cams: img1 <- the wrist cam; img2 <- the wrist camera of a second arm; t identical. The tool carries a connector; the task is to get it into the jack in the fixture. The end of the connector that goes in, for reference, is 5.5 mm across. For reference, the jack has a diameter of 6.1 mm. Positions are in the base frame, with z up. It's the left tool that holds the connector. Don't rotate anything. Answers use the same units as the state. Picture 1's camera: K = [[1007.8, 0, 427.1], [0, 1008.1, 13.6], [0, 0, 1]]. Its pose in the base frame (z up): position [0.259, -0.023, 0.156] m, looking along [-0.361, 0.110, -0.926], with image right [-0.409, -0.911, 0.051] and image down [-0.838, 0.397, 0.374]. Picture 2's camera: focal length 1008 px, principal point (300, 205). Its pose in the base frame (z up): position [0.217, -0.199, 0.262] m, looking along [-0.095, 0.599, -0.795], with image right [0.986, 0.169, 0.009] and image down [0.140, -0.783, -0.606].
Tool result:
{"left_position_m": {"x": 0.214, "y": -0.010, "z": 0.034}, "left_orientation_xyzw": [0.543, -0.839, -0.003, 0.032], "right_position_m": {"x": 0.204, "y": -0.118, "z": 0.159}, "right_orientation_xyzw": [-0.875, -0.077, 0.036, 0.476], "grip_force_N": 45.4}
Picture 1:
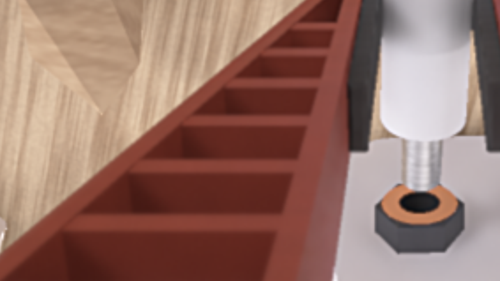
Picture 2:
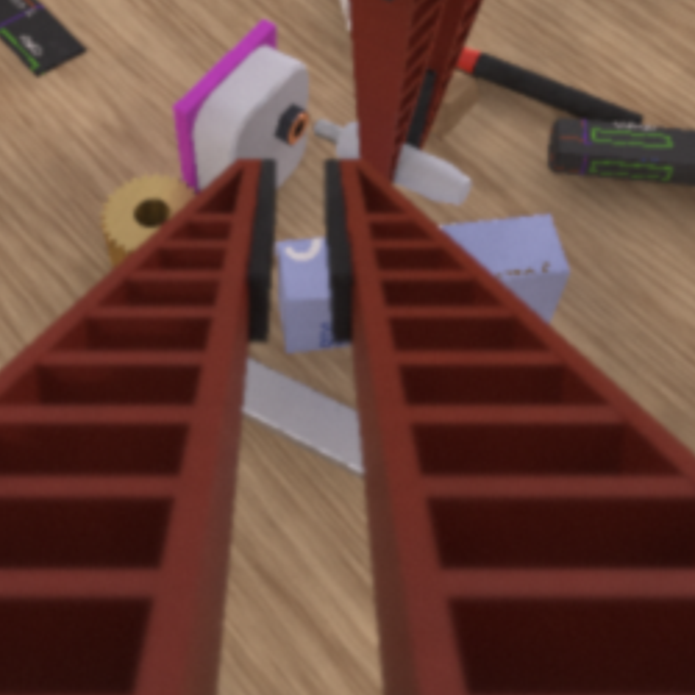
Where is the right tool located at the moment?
{"x": 0.204, "y": -0.118, "z": 0.159}
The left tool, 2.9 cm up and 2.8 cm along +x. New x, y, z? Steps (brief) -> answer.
Now at {"x": 0.214, "y": -0.010, "z": 0.034}
Move by {"x": 0.028, "y": 0.000, "z": 0.029}
x: 0.214 + 0.028 = 0.242
y: -0.010 + 0.000 = -0.010
z: 0.034 + 0.029 = 0.063
Final answer: {"x": 0.242, "y": -0.010, "z": 0.063}
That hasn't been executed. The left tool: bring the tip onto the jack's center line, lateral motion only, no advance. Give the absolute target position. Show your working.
Now at {"x": 0.214, "y": -0.010, "z": 0.034}
Move by {"x": 0.000, "y": 0.000, "z": -0.005}
x: 0.214 + 0.000 = 0.214
y: -0.010 + 0.000 = -0.010
z: 0.034 - 0.005 = 0.029
Final answer: {"x": 0.214, "y": -0.010, "z": 0.029}
